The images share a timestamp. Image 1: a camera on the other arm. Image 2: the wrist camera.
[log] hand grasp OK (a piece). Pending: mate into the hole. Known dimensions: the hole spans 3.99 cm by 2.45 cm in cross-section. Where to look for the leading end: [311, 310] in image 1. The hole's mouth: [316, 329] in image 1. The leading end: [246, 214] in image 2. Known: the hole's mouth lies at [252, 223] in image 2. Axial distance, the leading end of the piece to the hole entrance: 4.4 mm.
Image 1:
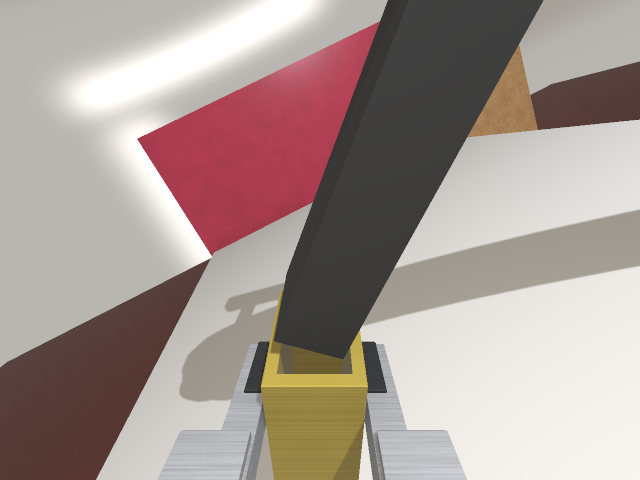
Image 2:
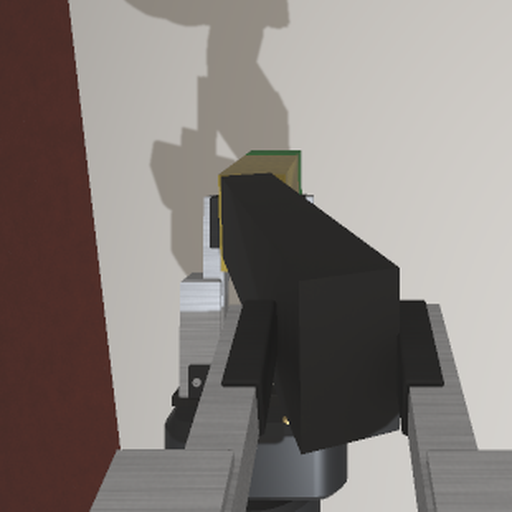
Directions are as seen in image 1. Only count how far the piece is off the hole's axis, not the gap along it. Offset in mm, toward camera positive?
-6 mm
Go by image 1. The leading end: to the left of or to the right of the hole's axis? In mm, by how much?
Left, 2 mm
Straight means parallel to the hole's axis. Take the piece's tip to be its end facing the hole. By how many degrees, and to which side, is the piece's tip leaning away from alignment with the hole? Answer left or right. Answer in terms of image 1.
20.1 degrees, left
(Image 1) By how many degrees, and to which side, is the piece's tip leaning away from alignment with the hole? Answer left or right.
20.1 degrees, left
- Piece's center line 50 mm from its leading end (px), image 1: [362, 194]
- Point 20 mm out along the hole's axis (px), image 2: [245, 235]
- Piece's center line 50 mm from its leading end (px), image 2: [268, 244]
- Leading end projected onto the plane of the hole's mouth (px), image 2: [248, 212]
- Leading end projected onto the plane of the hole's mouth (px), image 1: [311, 319]
